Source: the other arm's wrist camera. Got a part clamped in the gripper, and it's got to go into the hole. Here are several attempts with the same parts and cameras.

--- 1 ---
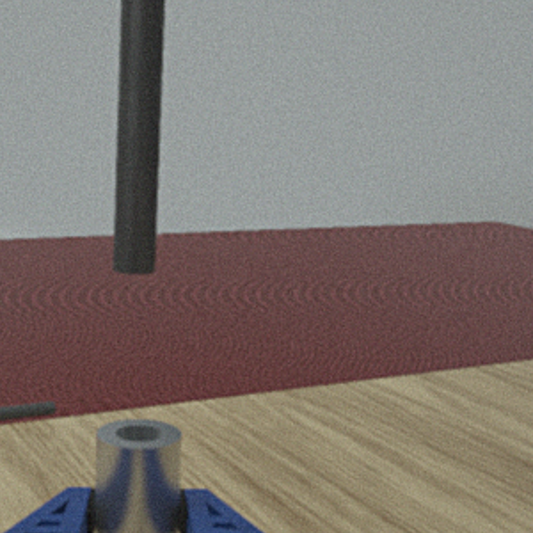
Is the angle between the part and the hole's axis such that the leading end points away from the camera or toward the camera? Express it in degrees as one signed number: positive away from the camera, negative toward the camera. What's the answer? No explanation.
+2
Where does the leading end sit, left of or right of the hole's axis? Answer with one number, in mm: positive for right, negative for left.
-1.6
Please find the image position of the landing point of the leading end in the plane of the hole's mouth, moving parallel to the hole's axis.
[130, 441]

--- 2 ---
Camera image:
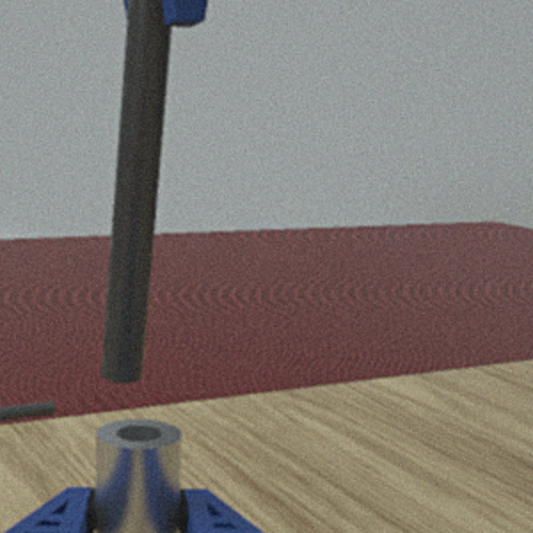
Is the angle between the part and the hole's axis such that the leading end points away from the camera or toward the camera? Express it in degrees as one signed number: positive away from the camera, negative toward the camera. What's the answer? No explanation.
+8
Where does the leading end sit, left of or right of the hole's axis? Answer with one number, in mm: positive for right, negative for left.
-3.3
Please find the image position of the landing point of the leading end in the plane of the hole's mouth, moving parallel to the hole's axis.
[120, 435]

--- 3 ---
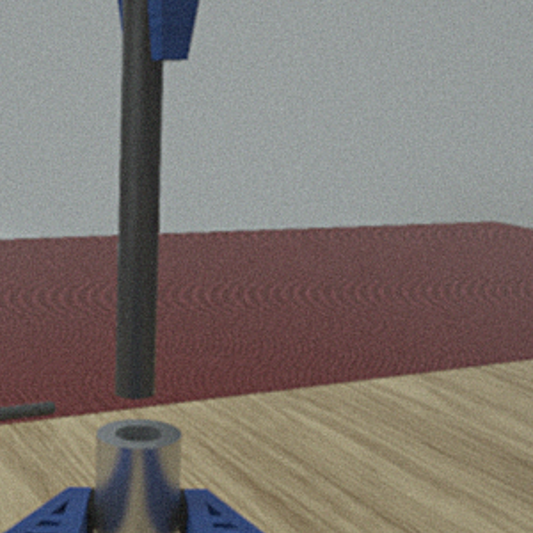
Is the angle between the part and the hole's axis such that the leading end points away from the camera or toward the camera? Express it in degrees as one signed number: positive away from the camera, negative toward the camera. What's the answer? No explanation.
0
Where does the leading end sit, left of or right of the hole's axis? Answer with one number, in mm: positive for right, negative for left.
-0.9
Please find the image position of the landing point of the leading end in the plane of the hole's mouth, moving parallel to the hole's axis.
[134, 428]

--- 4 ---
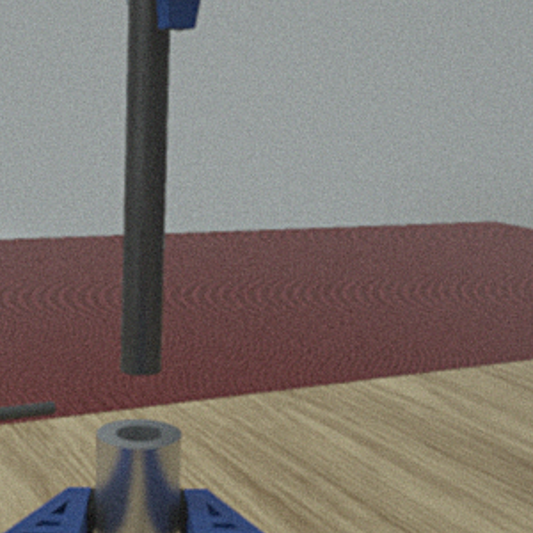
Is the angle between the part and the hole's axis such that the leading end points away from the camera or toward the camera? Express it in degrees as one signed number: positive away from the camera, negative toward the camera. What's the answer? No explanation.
0
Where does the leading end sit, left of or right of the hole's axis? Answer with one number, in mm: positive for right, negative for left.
0.0
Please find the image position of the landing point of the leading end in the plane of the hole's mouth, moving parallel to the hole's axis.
[139, 433]

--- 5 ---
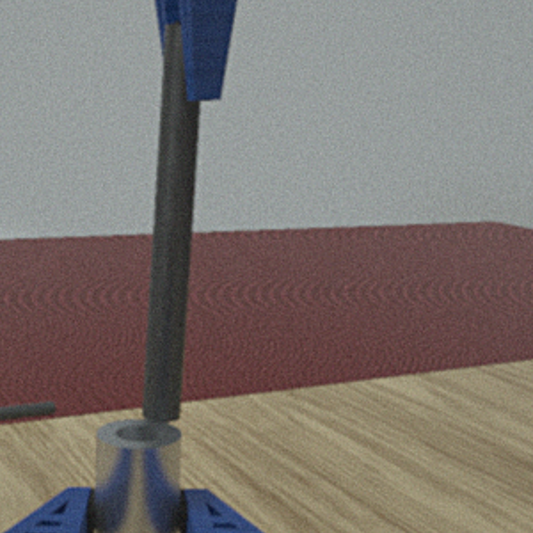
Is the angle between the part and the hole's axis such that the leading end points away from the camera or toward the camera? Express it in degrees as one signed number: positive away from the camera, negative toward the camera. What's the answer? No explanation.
0
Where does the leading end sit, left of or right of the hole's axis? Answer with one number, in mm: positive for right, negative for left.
+3.9
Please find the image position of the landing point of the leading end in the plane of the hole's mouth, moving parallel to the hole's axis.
[161, 417]

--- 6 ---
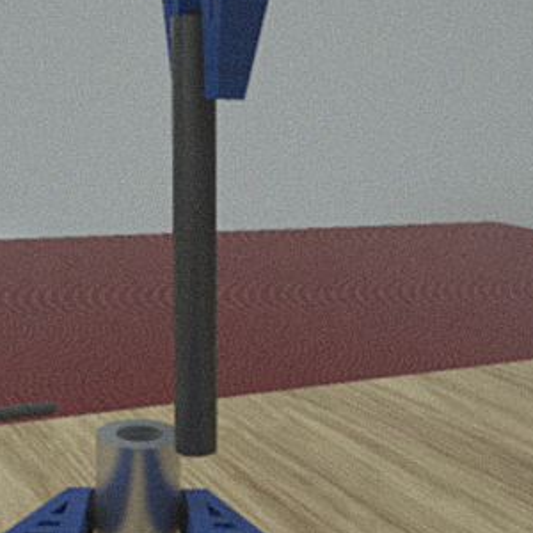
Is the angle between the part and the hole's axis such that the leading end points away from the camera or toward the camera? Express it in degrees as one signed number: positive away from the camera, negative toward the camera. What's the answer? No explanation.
+1
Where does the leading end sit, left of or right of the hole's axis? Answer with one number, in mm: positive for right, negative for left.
+9.9
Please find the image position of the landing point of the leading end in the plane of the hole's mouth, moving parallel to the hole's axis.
[195, 450]

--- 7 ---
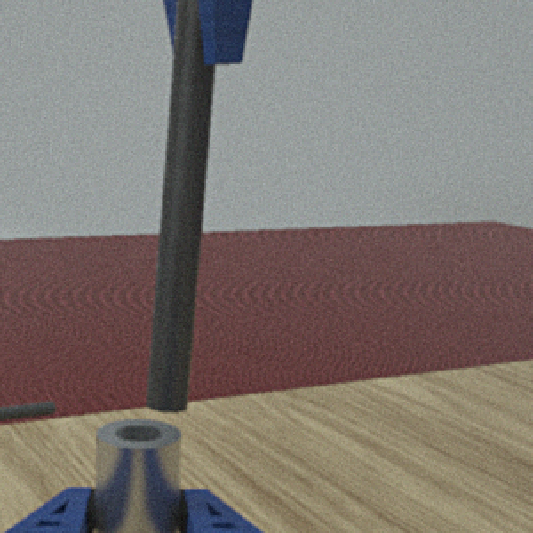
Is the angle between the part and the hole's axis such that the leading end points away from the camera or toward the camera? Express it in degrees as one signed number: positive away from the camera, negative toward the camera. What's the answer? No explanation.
-1
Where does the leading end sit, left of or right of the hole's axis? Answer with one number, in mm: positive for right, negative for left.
+4.7
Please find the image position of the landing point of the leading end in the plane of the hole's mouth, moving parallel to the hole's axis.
[165, 440]

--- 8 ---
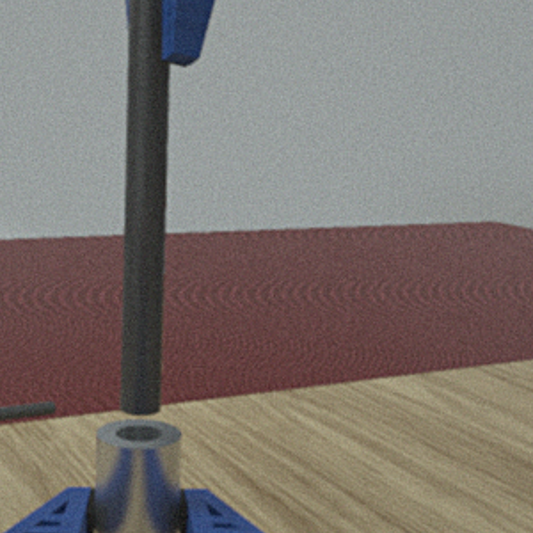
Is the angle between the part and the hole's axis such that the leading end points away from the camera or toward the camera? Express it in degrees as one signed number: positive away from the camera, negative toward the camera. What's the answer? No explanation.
0
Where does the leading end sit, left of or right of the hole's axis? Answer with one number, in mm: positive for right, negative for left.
+0.1
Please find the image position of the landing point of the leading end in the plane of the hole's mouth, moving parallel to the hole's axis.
[139, 433]
